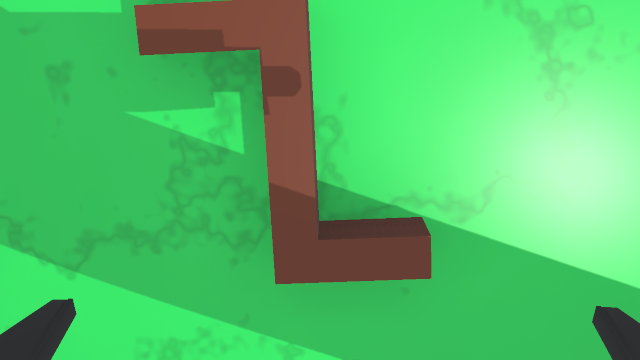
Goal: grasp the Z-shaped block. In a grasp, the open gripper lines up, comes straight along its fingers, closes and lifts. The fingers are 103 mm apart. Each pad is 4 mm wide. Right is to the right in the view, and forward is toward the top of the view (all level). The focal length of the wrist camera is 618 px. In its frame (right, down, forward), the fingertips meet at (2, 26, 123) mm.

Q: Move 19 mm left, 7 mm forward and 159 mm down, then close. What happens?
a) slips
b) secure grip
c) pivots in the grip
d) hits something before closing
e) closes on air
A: b

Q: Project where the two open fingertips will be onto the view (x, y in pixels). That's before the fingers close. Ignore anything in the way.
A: (177, 140) and (407, 142)

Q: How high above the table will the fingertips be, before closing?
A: 15 mm
